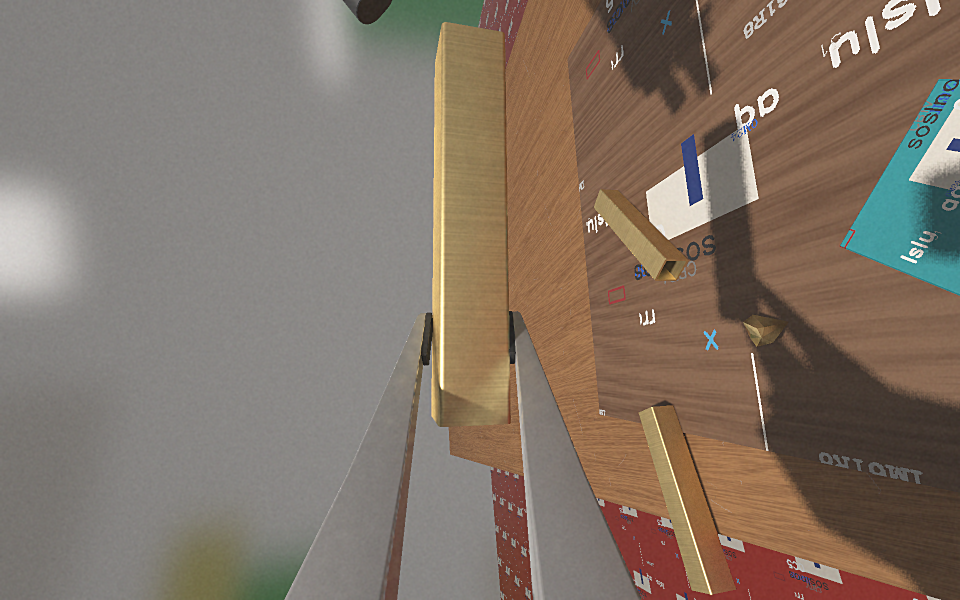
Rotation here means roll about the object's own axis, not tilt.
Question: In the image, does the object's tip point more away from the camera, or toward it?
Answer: away

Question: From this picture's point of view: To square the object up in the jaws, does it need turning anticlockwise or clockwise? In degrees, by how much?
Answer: anticlockwise, 14.2°
